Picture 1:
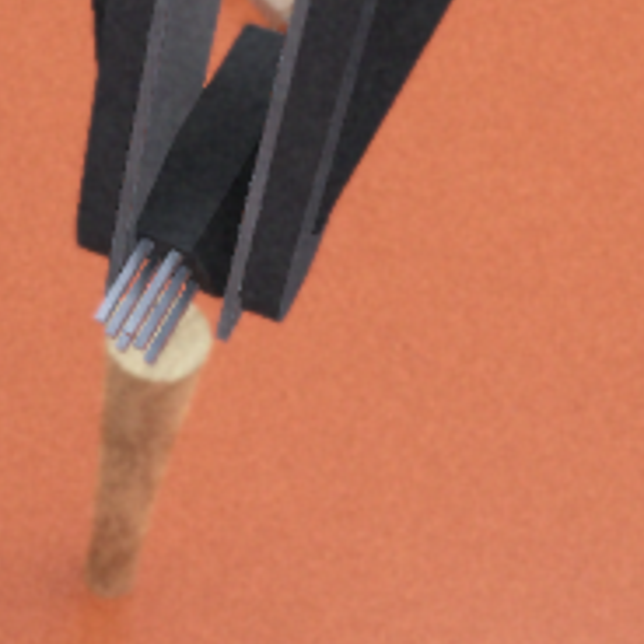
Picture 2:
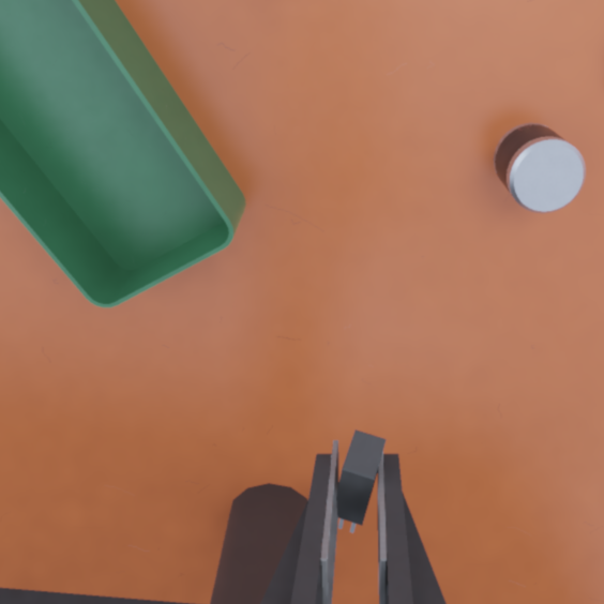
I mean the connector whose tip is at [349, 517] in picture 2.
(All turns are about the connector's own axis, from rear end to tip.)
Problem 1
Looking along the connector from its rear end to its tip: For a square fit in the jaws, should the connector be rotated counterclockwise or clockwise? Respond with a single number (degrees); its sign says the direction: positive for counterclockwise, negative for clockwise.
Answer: 15
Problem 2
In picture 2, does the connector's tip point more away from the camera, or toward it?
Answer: away
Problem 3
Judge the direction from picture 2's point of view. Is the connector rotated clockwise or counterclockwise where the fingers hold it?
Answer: clockwise
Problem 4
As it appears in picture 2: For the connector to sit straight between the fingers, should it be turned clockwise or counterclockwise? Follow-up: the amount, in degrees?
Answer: 15° counterclockwise
